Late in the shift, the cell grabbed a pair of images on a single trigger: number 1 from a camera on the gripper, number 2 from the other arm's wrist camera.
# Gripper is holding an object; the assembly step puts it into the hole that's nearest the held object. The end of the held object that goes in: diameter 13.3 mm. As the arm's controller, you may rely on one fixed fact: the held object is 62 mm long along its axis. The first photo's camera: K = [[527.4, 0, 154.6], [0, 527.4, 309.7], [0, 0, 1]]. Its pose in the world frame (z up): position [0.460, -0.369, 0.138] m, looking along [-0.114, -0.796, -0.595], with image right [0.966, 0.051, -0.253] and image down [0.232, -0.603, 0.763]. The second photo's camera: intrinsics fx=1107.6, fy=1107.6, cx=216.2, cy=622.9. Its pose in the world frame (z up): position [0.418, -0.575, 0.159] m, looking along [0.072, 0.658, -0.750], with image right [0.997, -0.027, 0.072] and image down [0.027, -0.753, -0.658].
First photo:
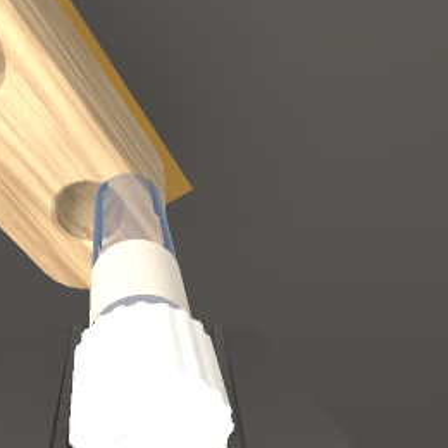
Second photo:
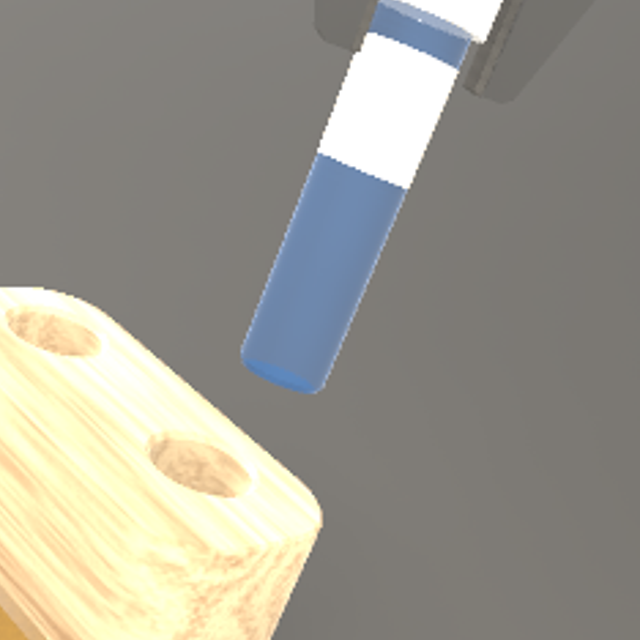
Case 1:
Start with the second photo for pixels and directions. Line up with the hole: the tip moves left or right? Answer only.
Left

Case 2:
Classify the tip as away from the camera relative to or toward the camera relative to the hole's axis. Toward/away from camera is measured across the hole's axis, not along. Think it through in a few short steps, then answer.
The second photo: tip at [279, 376], hole at [202, 462]
The first photo: tip at [128, 204], hole at [89, 214]
Let g be the gap along the axis, d the offset away from the second photo's camera, and s the offset to the right in the second photo
s ≈ 6.0 mm
In the second photo it looks 15.8 mm out along the axis: 0.89 g + 0.46 d - 0.01 s = 15.8
In the first photo it looks -3.4 mm out along the axis: 0.54 g - 0.84 d + 0.09 s = -3.4
Solving: g = 11.6 mm, d = 12.1 mm
So: Away

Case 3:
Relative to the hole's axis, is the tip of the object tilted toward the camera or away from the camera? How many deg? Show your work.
If it were straight, the object would be seen about 68° from end-on
It's seen about 78° from end-on
Its rear end leans 78 - 68 = 10° away from the camera, so its tip points toward the camera
So: Toward, 10 degrees
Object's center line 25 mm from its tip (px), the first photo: [134, 263]
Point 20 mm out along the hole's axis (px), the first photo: [80, 269]
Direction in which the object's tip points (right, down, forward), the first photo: [-0.08, -0.54, 0.84]
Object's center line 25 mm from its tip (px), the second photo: [347, 208]
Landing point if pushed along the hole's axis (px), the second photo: [253, 442]
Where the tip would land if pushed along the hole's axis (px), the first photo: [129, 175]
